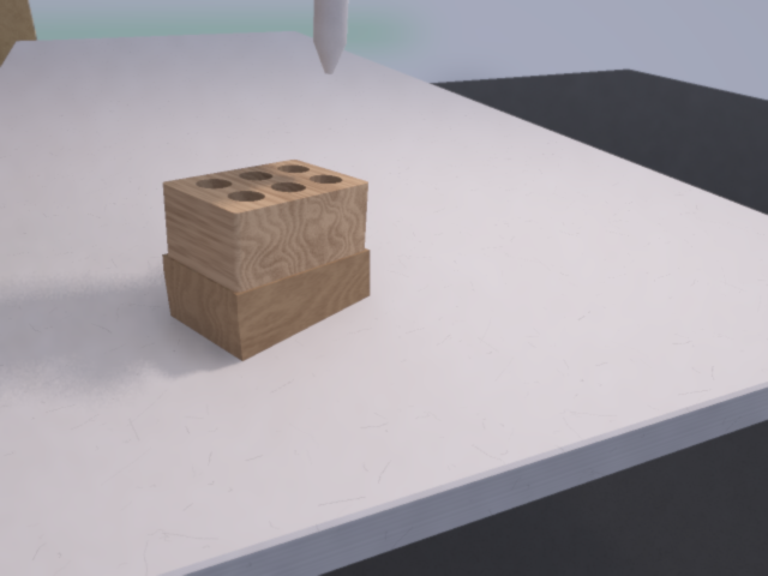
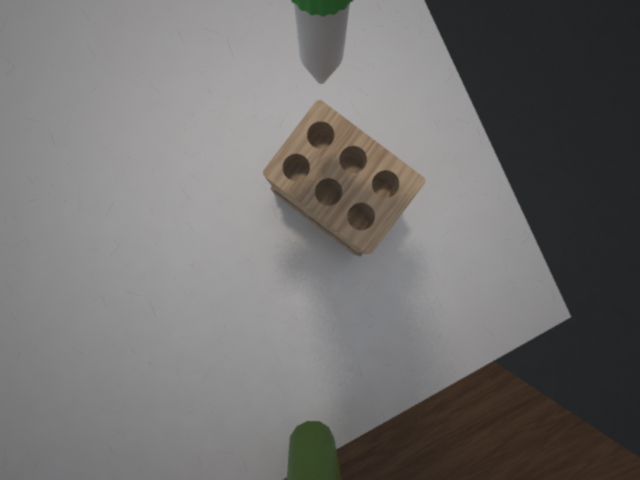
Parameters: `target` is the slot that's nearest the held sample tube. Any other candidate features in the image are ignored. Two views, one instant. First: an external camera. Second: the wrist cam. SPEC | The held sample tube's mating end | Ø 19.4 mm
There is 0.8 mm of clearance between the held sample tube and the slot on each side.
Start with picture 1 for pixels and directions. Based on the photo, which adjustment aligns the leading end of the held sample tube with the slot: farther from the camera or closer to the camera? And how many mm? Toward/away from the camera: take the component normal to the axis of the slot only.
0.0 mm
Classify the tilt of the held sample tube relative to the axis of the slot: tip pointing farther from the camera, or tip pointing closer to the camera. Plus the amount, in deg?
0.0°
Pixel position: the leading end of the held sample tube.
(328, 73)
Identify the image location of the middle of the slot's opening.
(325, 179)
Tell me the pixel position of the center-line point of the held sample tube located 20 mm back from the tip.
(330, 37)
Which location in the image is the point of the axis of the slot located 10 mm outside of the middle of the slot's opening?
(326, 163)
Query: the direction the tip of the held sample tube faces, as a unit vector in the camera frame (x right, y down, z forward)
[-0.06, 0.91, 0.41]
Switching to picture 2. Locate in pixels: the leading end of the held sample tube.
(321, 79)
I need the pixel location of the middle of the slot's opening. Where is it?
(320, 135)
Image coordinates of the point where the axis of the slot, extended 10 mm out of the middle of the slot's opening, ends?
(320, 128)
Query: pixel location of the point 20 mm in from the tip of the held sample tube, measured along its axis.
(321, 47)
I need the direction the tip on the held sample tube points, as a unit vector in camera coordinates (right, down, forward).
[0.00, 0.01, 1.00]
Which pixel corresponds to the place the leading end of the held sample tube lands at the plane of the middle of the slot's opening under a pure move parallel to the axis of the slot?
(320, 135)
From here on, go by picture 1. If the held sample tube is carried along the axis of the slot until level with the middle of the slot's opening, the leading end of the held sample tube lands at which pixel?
(325, 179)
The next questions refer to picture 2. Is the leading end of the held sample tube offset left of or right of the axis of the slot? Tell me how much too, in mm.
0.0 mm
